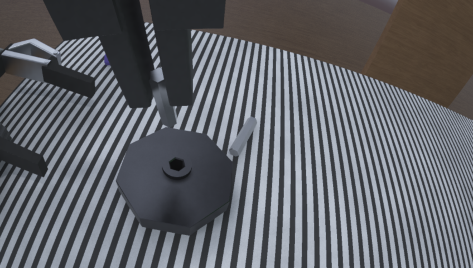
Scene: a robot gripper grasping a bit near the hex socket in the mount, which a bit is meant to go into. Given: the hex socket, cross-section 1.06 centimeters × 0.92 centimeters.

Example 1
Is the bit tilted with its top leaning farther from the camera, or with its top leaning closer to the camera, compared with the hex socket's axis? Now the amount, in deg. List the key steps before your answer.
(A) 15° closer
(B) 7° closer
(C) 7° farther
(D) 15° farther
If it were straight, the bit would be seen about 44° from end-on
It's seen about 29° from end-on
Its top leans 44 - 29 = 15° closer to the camera, so its lower end points farther from the camera
So: A
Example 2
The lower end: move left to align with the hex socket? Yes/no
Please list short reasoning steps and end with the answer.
Lower end at (169, 120), hex socket at (177, 164)
Gap along the axis ≈ 40.1 mm
Pushed straight in, it lands at (169, 160)
Its miss has a component of 7.2 px left
Scale that way ≈ 1.43 px/mm
Offset = 7.2 / 1.43 = 5.0 mm
So: No
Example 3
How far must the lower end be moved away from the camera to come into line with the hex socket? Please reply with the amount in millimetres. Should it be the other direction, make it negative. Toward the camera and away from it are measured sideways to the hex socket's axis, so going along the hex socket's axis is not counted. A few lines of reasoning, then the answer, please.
Lower end at (169, 120), hex socket at (177, 164)
Gap along the axis ≈ 40.1 mm
Pushed straight in, it lands at (169, 160)
Its miss has a component of 3.2 px farther from the camera
Scale that way ≈ 1.18 px/mm
Offset = 3.2 / 1.18 = 2.7 mm
So: -2.7
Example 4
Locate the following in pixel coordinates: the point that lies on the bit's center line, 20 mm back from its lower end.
(165, 102)
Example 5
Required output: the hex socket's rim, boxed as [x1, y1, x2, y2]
[170, 158, 184, 170]
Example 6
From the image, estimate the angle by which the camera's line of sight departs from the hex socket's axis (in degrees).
35
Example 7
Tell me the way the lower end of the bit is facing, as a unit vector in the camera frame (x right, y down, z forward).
[-0.09, 0.41, 0.91]
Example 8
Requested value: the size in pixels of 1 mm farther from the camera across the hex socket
1.2
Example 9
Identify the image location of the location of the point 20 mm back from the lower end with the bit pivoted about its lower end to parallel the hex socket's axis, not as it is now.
(170, 94)
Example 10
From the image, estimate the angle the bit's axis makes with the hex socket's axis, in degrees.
17
